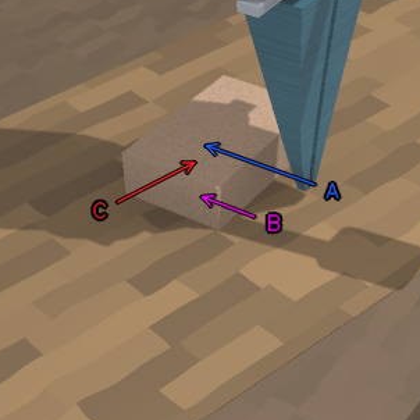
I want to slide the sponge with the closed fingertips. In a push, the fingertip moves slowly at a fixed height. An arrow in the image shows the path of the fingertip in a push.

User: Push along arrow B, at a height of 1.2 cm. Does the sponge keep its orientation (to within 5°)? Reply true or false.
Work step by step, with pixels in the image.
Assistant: The push goes from (254, 216) to (202, 196).
In the image, it goes mostly left.
The center of mass is at (221, 148).
The push's line passes below the center of mass.
Pushing left, below the center of mass, turns it clockwise.
Answer: false
